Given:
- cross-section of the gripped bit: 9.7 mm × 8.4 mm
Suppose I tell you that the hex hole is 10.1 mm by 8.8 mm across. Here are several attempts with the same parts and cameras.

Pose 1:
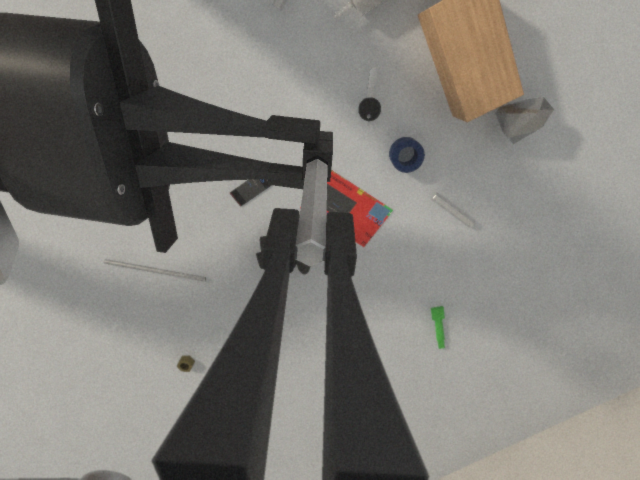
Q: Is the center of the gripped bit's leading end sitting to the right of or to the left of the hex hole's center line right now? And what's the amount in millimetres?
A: 0.0 mm
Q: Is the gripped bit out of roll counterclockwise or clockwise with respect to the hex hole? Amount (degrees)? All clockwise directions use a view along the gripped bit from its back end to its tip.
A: 0°
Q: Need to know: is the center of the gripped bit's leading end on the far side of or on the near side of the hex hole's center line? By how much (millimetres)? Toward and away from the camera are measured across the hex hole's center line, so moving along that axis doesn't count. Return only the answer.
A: 0.0 mm
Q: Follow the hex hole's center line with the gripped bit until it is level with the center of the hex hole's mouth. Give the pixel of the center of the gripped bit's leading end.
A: (317, 166)

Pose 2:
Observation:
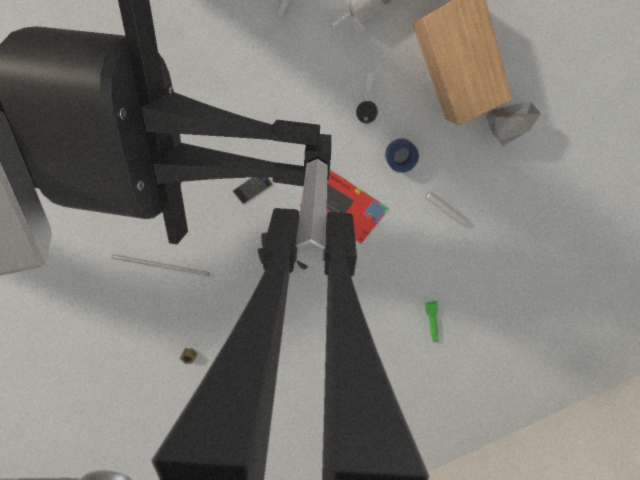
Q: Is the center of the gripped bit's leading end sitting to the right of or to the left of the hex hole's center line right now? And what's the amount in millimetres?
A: 0.0 mm
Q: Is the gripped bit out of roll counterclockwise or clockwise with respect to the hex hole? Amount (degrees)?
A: 0°
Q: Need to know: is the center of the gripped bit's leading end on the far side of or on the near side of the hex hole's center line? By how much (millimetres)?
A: Near side, 7.1 mm
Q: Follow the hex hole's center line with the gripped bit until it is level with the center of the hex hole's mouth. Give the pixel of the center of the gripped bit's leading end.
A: (318, 151)

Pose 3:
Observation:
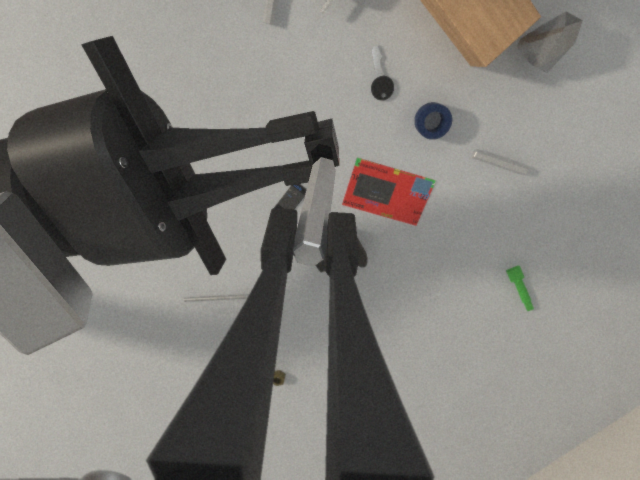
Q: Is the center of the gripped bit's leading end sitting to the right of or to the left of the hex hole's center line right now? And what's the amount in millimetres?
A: Right, 1.2 mm
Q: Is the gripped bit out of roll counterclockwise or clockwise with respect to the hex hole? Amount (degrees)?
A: Counterclockwise, 1°
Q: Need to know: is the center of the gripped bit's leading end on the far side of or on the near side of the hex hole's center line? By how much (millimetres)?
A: Far side, 1.8 mm
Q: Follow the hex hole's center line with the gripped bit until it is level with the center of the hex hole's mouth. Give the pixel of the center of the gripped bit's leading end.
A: (324, 159)
